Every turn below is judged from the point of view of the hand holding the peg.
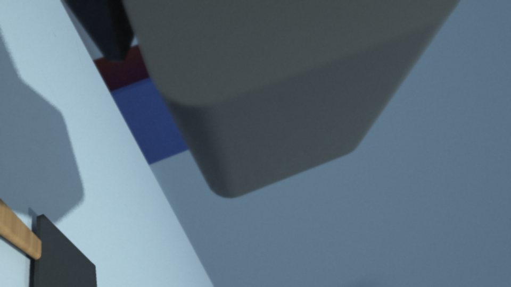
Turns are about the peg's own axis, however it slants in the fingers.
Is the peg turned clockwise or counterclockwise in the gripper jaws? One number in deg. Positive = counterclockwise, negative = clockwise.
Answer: 21.8
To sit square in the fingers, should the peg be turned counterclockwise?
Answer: No
